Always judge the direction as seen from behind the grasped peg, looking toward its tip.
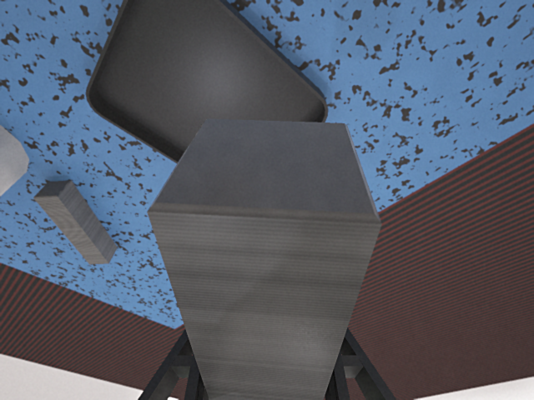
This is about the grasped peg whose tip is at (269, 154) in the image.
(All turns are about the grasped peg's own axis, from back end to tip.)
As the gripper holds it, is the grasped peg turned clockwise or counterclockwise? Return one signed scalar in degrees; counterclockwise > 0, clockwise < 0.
4
